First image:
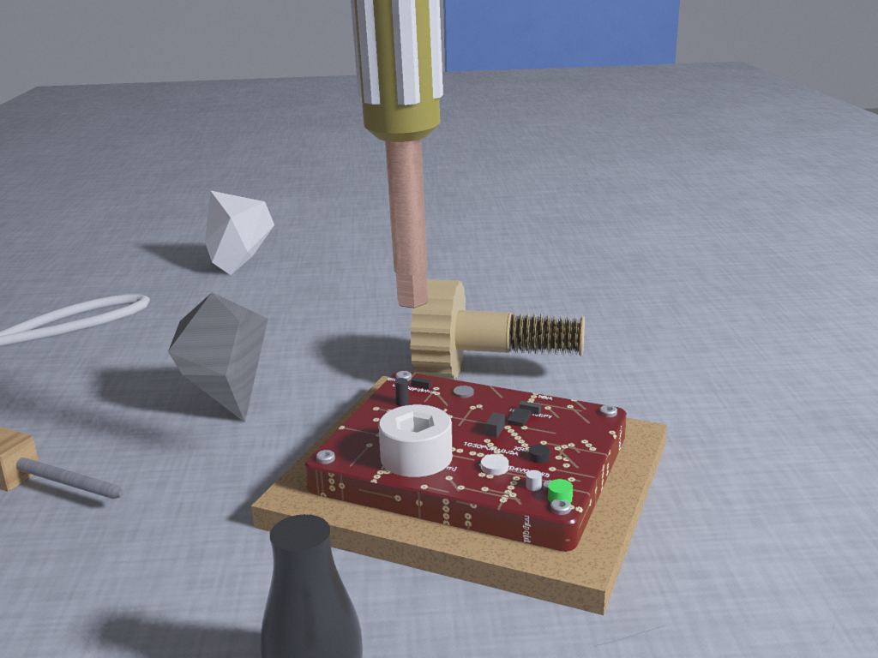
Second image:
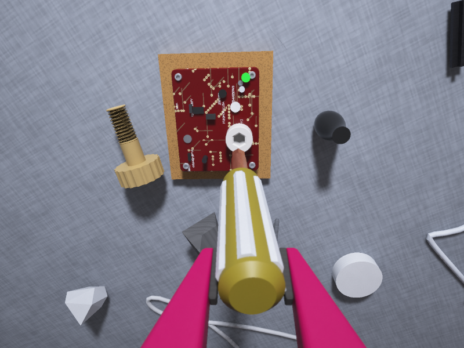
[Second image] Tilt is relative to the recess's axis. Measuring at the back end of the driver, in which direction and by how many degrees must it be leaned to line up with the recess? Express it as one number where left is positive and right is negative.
+3°
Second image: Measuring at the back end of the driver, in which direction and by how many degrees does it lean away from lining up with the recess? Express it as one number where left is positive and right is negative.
-3°
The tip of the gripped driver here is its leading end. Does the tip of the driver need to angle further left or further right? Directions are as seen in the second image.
Further right
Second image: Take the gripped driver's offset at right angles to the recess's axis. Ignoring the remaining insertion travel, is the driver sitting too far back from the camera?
No.
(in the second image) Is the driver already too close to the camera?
Yes
